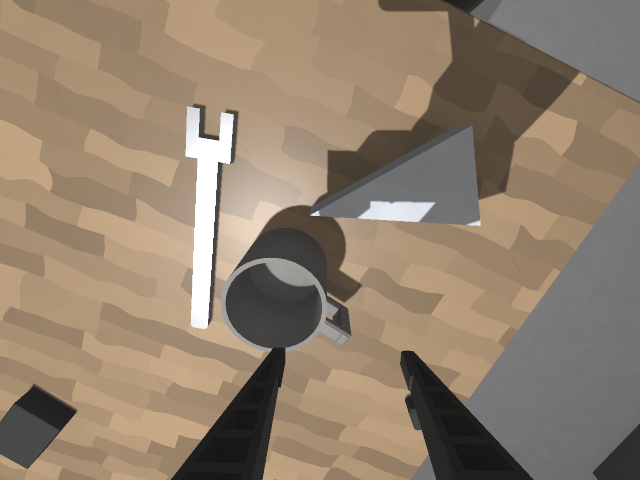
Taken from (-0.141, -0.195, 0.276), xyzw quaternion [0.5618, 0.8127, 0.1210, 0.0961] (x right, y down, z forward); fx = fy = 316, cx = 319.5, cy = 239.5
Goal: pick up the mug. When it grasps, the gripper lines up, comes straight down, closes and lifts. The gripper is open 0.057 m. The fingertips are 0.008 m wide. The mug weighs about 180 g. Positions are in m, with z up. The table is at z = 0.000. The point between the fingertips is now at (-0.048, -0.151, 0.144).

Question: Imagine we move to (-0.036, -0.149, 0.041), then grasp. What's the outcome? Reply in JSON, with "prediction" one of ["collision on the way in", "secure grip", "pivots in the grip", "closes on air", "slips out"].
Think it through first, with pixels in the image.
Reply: Open fingertips: (299, 284) and (368, 285)
Their height above the table: 0.041 m
Way in: clear.
The fingers overlap it by 0.035 m from their tips.
Width at the pads: 0.003 m
Once gripped, the pads press on it head-on.
Weight: about 180 g
Center of mass: (288, 284), 0.032 m horizontally from the middle of where it's gripped
The pads can hold that.
Answer: {"prediction": "secure grip"}

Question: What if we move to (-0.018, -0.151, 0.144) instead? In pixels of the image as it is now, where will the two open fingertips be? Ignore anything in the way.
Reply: (267, 398) and (376, 401)

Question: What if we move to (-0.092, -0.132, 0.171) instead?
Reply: (362, 324) and (513, 327)
